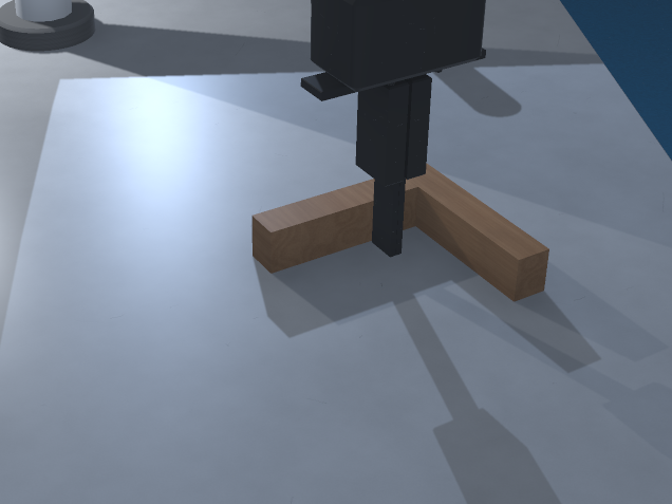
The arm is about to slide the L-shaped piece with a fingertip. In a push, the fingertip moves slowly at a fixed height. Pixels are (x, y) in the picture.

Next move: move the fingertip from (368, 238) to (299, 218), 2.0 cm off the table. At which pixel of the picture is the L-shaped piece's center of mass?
(405, 224)

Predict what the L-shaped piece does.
It slides, and turns clockwise by about 20° (seen from above).
